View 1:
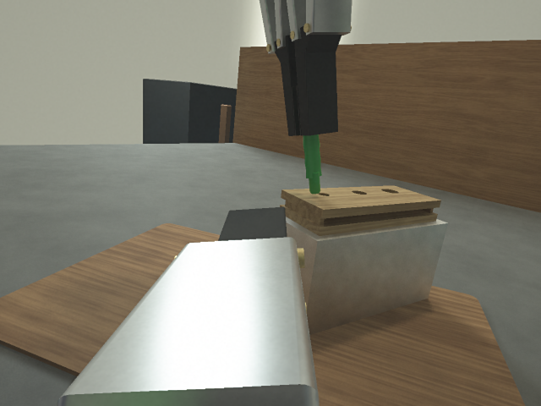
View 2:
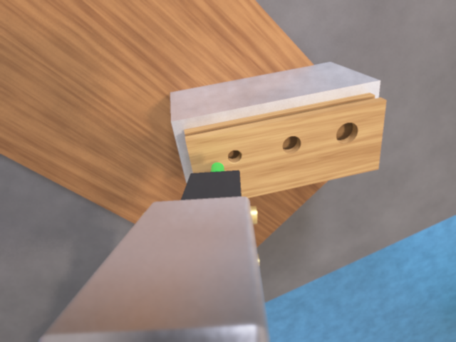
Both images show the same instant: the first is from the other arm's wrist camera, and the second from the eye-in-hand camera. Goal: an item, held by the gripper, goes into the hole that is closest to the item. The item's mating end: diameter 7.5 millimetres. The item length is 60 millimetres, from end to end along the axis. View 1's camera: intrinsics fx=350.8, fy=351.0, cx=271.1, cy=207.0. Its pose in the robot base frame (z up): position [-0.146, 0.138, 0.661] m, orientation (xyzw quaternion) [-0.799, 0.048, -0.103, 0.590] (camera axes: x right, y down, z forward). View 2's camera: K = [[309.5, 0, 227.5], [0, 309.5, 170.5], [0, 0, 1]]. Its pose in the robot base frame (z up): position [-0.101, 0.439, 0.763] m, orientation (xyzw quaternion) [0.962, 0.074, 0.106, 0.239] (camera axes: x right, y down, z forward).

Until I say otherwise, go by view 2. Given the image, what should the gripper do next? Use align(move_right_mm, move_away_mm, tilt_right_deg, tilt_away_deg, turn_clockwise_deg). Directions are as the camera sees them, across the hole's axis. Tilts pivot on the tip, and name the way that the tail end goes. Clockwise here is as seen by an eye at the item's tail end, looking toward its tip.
align(11.5, -1.4, 8, 10, 0)
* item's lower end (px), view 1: (315, 193)
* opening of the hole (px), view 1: (324, 194)
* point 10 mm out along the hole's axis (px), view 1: (326, 180)
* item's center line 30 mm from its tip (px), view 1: (311, 149)
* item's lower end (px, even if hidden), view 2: (217, 167)
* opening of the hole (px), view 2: (234, 156)
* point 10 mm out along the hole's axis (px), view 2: (238, 164)
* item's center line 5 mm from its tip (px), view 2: (217, 170)
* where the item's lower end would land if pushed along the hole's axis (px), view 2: (217, 165)
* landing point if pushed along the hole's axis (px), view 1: (314, 196)
